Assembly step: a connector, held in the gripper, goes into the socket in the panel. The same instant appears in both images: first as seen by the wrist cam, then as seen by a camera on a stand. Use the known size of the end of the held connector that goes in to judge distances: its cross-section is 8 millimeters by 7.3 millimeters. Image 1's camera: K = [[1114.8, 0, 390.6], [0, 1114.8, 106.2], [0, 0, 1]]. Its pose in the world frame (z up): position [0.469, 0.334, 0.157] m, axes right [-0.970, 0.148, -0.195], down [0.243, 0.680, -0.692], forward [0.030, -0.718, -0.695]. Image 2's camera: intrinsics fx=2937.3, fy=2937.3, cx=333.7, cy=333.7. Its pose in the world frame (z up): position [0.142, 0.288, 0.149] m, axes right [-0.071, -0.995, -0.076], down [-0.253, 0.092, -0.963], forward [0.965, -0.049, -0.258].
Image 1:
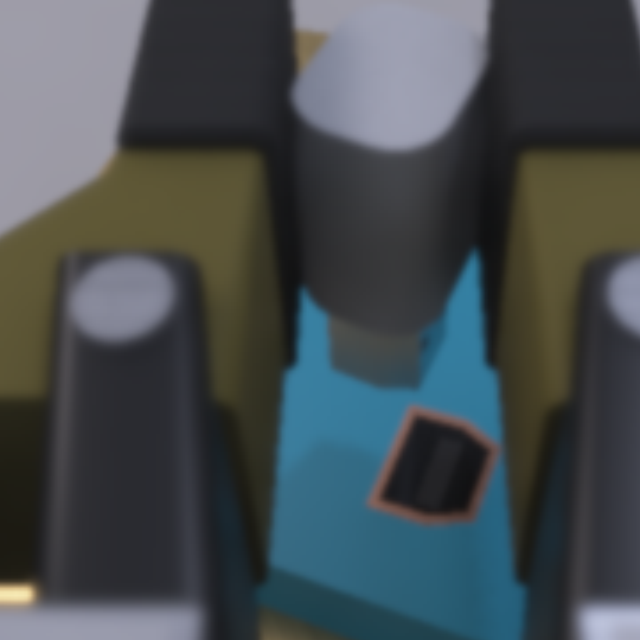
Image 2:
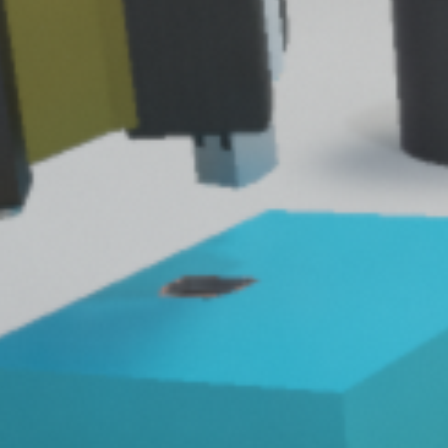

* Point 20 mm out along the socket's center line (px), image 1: (393, 344)
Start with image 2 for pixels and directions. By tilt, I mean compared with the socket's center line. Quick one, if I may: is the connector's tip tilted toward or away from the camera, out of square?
Away
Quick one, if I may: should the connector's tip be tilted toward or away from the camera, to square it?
Toward
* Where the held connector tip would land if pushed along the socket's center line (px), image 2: (242, 281)
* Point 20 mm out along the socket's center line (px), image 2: (188, 118)
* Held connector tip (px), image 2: (233, 175)
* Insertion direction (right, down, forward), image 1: [0.19, 0.69, 0.70]
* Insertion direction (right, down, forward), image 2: [0.08, 0.96, 0.26]
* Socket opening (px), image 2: (204, 287)
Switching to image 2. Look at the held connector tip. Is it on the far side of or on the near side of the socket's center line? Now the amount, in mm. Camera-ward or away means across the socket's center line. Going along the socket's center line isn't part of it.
1.0 mm to the far side
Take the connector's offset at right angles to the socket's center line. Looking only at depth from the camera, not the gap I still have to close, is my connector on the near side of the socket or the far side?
It's on the far side.
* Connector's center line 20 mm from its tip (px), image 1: (391, 189)
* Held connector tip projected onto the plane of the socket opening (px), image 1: (419, 424)
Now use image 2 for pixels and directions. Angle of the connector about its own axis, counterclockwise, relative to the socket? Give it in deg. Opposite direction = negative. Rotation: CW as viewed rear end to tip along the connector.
-1.7
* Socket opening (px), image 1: (437, 468)
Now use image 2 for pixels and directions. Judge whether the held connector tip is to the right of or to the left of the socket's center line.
Right
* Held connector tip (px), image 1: (391, 348)
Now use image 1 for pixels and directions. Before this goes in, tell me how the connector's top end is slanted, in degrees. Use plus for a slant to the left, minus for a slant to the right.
-10.8°
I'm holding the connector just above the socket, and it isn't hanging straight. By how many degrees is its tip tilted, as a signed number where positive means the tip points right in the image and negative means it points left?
-10.8°
